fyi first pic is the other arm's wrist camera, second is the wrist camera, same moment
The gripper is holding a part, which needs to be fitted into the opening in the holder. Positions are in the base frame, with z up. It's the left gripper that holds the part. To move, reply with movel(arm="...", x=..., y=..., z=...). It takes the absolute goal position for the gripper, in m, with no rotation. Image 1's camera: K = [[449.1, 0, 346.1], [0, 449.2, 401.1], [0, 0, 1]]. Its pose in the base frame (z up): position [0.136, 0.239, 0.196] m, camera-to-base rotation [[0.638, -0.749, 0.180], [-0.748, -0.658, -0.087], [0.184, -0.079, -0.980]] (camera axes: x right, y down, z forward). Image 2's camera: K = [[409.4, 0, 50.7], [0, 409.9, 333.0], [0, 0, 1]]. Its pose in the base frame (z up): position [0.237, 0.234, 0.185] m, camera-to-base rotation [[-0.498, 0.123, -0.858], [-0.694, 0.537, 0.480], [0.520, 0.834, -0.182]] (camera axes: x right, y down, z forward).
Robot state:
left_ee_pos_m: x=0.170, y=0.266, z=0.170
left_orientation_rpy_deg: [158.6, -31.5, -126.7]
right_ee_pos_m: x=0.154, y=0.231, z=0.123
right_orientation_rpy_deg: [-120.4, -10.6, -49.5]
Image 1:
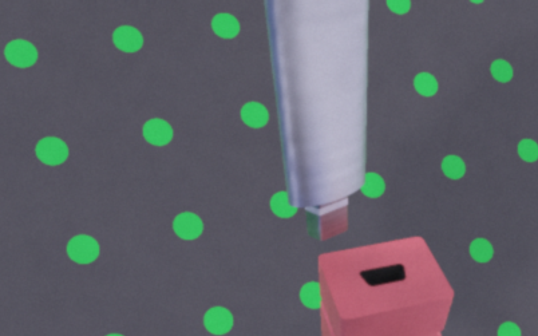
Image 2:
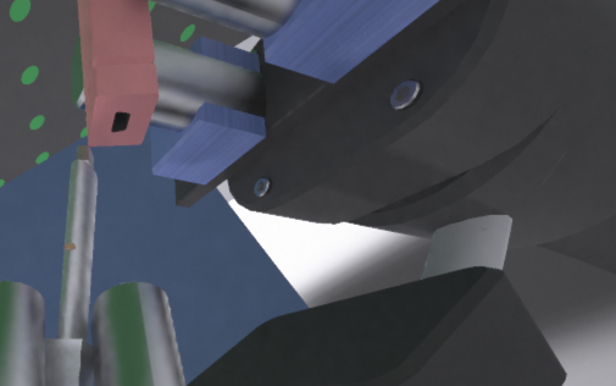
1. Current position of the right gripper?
x=0.154, y=0.231, z=0.123
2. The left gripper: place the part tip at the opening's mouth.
movel(arm="left", x=0.170, y=0.258, z=0.171)
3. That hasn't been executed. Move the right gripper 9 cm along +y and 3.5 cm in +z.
movel(arm="right", x=0.154, y=0.321, z=0.158)
